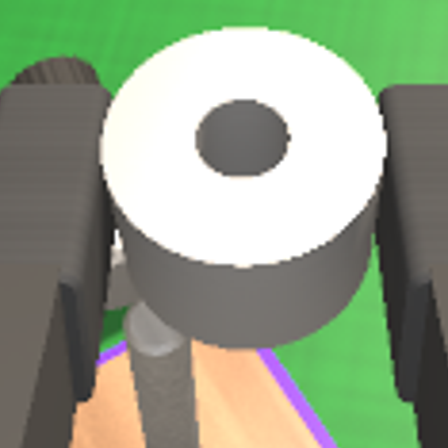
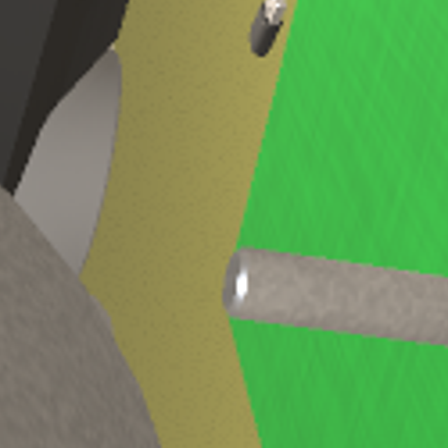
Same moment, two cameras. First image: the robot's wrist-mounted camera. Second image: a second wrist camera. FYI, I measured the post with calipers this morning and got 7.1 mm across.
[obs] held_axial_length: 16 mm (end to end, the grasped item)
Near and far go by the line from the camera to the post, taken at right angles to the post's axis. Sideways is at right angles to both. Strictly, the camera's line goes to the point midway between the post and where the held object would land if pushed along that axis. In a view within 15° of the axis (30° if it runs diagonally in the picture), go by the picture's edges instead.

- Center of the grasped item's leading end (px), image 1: [247, 233]
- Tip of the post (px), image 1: [156, 321]
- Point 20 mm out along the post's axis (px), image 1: [142, 223]
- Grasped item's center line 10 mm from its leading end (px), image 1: [244, 178]
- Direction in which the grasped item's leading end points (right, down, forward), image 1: [0.03, 0.61, 0.80]
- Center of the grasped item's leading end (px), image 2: [91, 166]
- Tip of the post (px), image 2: [231, 280]
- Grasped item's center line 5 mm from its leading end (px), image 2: [42, 159]
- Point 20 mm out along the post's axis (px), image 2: [43, 254]
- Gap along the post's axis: 17.7 mm
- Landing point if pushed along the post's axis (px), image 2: [256, 193]
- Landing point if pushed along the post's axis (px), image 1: [247, 319]
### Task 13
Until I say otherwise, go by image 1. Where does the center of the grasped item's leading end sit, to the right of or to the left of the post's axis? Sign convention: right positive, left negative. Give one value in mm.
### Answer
9.7
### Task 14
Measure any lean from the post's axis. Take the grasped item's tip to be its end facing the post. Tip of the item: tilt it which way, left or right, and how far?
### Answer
1.6° to the left
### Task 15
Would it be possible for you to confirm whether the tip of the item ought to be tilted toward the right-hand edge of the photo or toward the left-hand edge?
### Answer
It ought to be tilted toward the left-hand edge.
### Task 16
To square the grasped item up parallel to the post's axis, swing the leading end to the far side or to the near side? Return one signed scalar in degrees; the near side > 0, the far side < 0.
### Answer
1.4
